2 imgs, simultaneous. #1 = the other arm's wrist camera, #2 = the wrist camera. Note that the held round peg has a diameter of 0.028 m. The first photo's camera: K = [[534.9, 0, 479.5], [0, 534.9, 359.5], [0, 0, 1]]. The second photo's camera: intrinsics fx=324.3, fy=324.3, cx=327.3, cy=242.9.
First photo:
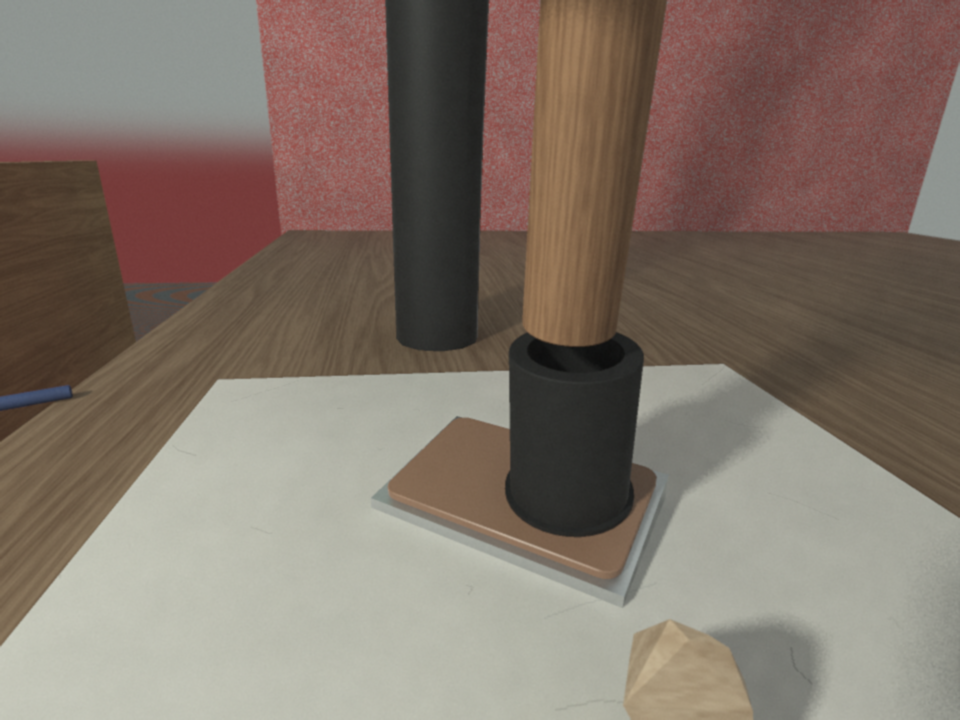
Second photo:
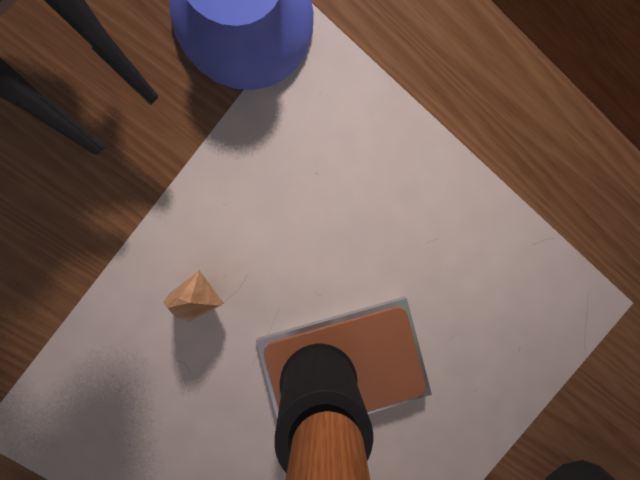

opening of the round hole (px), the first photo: (575, 350)
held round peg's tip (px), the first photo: (568, 323)
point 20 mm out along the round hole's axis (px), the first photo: (578, 288)
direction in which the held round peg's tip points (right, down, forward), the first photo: [-0.01, 0.87, 0.50]
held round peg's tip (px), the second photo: (327, 447)
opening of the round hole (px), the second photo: (324, 440)
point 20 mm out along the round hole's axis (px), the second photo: (327, 474)
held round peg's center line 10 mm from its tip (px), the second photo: (327, 465)
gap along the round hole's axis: 9.6 mm
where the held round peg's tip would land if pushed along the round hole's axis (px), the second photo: (326, 433)
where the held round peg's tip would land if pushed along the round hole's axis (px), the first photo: (567, 352)
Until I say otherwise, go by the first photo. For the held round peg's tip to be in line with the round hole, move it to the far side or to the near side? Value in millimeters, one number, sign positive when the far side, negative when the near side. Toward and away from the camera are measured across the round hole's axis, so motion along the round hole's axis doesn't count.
2.0
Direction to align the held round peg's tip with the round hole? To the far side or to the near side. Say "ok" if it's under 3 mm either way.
ok
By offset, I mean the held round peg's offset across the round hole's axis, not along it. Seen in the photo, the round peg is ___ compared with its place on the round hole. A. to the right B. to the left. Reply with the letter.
B
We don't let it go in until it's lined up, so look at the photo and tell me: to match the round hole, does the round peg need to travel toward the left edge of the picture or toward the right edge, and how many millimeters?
Toward the right edge, 2.2 mm
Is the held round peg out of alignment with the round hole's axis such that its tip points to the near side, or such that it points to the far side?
far side
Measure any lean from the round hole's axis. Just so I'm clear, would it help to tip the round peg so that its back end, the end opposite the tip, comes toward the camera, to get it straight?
No
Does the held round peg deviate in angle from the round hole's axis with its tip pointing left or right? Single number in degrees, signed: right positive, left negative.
-3.1
